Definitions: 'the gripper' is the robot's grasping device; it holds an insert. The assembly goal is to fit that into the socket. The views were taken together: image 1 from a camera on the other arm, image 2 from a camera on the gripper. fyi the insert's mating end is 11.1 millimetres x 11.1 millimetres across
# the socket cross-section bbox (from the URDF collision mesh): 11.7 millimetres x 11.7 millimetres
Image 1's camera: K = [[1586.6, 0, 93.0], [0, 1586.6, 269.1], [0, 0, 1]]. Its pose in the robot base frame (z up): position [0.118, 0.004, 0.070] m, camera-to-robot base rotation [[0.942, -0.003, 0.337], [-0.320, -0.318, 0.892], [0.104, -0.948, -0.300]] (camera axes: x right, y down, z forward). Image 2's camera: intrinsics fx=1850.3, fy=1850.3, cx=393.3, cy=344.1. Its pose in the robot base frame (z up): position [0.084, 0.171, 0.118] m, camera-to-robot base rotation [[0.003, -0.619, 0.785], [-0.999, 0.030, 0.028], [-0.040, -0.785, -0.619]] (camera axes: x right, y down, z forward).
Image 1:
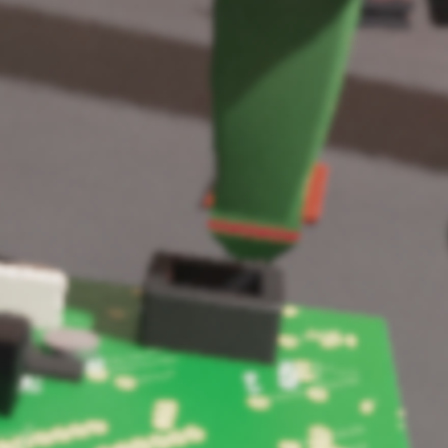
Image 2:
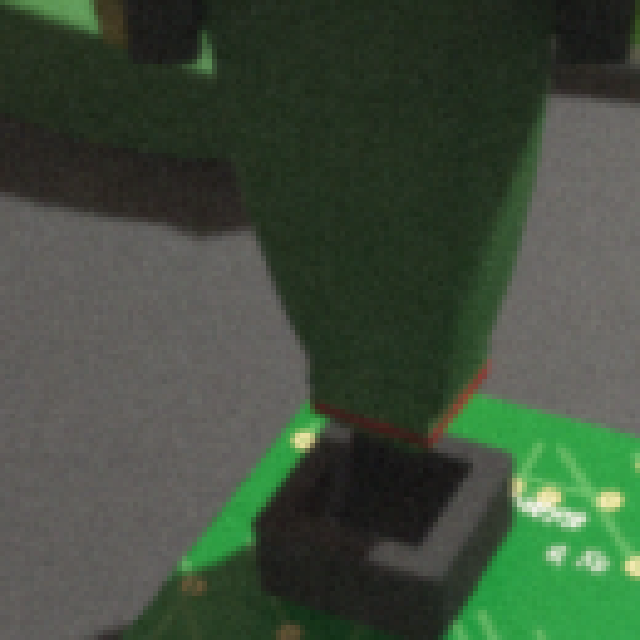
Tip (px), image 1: [251, 256]
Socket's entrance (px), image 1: [216, 277]
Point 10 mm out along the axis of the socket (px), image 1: [226, 200]
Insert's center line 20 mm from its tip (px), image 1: [273, 99]
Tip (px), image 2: [403, 428]
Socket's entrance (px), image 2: [385, 487]
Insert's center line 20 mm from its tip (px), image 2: [394, 236]
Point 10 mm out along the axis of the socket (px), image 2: [380, 396]
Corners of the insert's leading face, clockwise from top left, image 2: [392, 404], [441, 420], [415, 453], [365, 437]
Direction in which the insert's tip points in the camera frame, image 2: [0.04, 0.78, 0.62]
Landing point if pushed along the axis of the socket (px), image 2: [404, 457]
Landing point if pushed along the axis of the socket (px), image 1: [248, 281]

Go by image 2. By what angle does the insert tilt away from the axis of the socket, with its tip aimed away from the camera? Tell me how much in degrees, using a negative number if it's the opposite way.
0

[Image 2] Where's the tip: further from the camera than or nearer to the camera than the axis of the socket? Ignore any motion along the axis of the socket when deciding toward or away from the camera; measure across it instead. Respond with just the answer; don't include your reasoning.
Further

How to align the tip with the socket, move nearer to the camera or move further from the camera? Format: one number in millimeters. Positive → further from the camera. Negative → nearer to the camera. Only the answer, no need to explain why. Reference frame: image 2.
-3.6

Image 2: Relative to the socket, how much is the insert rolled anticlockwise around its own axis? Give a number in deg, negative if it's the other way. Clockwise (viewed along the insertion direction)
-3

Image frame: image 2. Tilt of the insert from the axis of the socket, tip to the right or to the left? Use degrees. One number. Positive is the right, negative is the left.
0

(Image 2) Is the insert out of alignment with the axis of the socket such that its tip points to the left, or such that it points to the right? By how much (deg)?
0°

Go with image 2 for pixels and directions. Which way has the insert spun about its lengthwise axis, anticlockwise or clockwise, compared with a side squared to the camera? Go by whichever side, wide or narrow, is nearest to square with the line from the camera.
Clockwise

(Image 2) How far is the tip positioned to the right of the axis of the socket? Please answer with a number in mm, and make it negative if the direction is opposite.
+1.8

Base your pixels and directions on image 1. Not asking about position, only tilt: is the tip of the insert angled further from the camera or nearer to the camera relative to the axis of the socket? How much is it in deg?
0°
